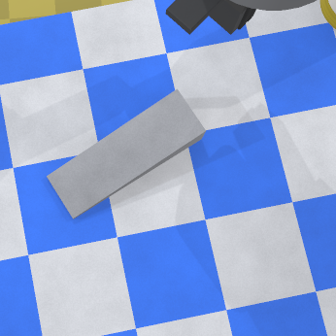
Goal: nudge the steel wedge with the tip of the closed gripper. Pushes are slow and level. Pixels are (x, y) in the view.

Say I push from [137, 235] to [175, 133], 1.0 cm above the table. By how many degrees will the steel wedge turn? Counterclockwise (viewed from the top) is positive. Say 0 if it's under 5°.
18
